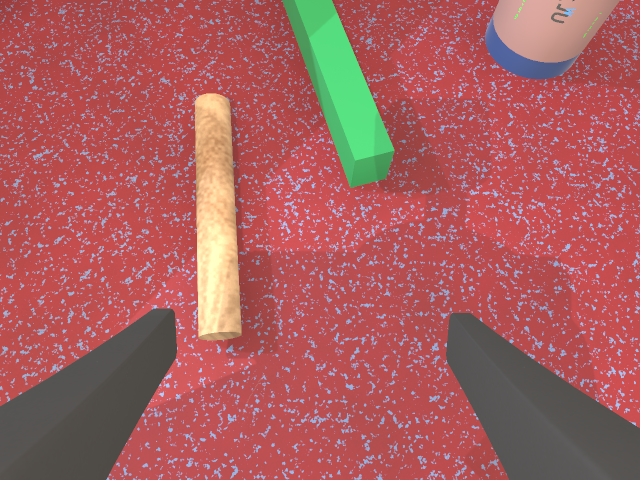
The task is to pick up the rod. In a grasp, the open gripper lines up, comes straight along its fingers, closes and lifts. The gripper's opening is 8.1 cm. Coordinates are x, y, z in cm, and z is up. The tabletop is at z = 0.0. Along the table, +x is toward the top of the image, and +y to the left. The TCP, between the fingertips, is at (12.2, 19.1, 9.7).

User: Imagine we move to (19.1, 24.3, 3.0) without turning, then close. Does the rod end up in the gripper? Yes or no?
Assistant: No

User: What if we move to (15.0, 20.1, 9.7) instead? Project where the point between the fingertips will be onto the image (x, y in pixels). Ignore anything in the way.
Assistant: (282, 247)

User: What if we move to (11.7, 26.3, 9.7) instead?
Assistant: (65, 350)

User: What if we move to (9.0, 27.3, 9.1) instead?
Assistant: (20, 453)

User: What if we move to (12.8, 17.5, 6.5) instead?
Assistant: (355, 333)
